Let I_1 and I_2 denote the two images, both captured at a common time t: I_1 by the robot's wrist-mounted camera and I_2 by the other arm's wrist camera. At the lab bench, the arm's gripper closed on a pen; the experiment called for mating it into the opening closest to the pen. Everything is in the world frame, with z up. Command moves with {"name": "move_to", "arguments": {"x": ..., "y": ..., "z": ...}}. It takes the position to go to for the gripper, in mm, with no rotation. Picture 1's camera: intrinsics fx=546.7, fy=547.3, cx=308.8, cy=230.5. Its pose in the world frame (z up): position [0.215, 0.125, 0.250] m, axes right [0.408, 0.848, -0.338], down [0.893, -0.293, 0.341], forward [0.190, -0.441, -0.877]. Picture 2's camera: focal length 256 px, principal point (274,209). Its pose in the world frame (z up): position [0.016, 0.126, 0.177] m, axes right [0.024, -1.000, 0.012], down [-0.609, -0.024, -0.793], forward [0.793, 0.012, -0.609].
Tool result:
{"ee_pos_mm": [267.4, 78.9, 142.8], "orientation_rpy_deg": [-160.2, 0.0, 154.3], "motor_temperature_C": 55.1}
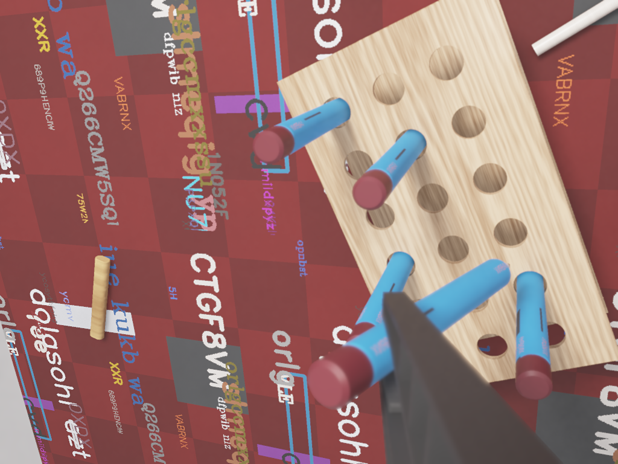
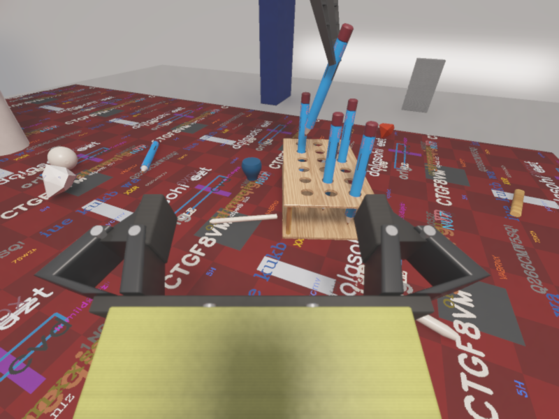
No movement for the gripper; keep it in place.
{"name": "move_to", "arguments": {"x": 267.4, "y": 78.9, "z": 142.8}}
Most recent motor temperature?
55.1 C
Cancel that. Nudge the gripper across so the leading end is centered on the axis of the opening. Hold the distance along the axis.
{"name": "move_to", "arguments": {"x": 266.4, "y": 79.5, "z": 142.8}}
